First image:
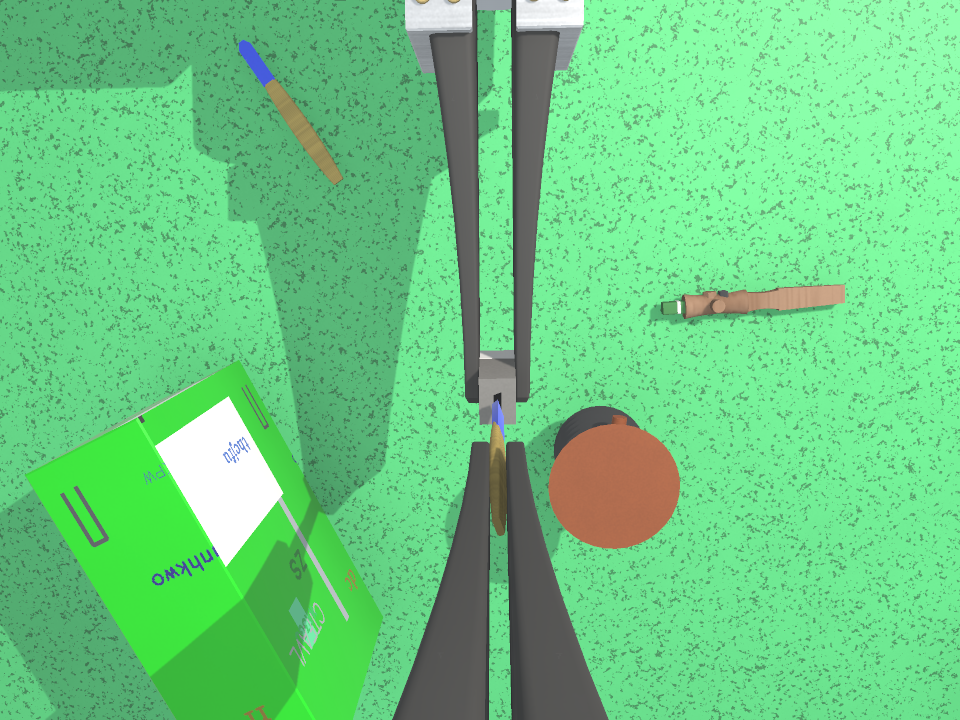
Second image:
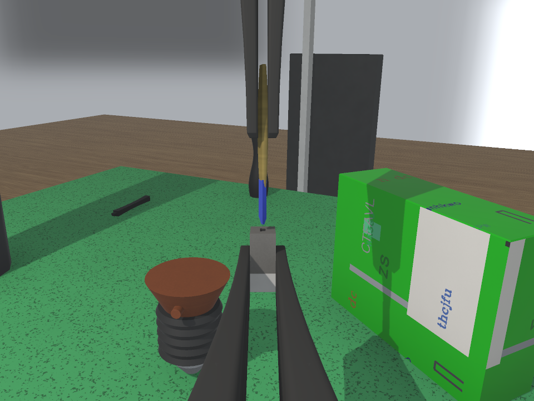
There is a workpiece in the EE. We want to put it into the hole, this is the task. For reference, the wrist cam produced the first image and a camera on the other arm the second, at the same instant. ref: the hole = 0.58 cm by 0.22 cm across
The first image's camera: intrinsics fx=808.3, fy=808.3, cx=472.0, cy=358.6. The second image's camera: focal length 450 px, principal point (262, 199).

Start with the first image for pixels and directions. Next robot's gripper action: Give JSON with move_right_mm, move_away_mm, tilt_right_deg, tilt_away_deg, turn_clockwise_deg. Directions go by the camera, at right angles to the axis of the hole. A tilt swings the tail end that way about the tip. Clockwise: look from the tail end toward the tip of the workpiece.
{"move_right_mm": 0.0, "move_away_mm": 0.0, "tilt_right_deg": 0, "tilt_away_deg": 0, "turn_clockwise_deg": 18}
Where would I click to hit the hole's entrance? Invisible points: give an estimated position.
(497, 401)
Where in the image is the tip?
(497, 405)
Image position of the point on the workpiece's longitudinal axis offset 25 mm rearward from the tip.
(497, 445)
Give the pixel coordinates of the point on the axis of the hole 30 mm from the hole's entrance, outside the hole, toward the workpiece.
(497, 449)
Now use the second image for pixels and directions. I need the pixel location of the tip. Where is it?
(262, 224)
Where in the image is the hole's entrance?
(262, 229)
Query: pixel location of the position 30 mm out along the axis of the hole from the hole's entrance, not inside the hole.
(262, 156)
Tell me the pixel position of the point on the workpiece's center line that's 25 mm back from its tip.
(262, 162)
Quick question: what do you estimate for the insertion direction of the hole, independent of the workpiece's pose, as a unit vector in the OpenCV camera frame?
[0.00, 0.99, 0.15]
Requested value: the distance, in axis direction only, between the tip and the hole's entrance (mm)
2.4
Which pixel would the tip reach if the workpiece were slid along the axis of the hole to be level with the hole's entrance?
(262, 229)
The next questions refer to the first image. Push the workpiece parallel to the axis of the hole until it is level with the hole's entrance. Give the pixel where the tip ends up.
(497, 401)
